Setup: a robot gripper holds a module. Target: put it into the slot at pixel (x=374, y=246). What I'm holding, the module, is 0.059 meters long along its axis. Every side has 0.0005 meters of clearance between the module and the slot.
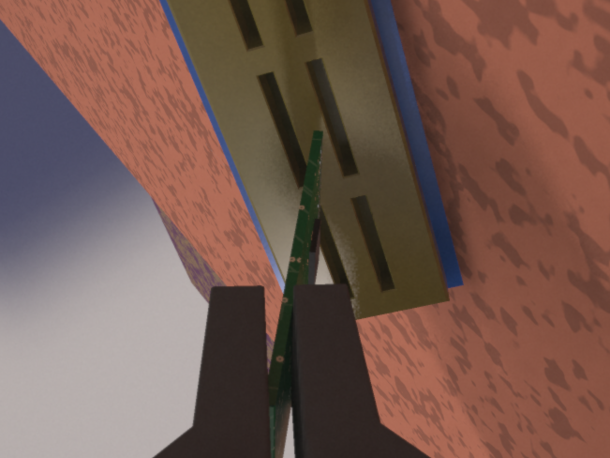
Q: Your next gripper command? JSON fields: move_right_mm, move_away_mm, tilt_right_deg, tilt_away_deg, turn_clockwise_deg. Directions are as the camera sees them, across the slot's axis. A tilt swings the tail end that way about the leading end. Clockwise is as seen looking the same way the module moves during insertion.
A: {"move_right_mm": 9.6, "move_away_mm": 18.4, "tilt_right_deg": 7, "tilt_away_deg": 0, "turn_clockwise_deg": -17}
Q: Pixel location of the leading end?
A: [316, 185]
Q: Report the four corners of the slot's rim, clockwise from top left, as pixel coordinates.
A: [351, 199], [365, 195], [395, 289], [382, 292]
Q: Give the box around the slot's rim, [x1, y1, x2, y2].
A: [351, 195, 395, 292]
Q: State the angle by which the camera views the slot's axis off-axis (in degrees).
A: 42
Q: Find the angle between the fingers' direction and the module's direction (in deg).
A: 10
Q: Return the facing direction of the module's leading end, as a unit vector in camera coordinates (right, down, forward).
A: [0.18, -0.69, 0.70]
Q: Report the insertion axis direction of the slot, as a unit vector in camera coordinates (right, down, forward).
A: [0.06, -0.69, 0.72]
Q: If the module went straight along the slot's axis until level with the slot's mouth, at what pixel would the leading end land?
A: [315, 171]
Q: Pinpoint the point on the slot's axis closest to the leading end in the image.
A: [375, 259]
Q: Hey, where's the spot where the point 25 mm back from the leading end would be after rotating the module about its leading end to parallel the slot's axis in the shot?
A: [319, 283]
